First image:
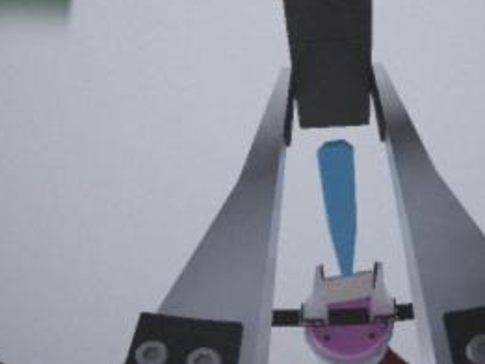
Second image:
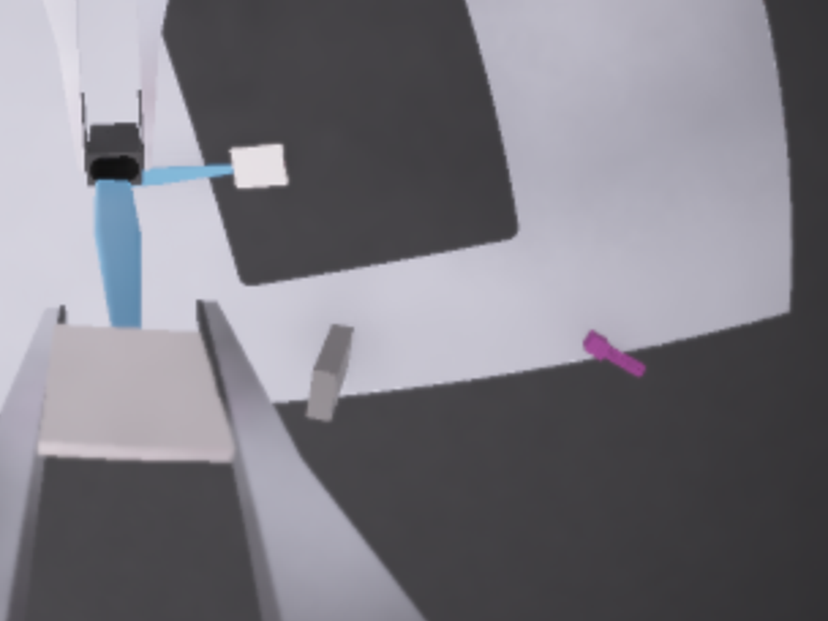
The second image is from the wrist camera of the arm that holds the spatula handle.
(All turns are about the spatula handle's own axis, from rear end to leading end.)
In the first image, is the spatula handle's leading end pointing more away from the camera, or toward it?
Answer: Toward
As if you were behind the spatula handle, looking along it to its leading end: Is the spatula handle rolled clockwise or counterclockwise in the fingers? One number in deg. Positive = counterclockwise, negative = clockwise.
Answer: -7
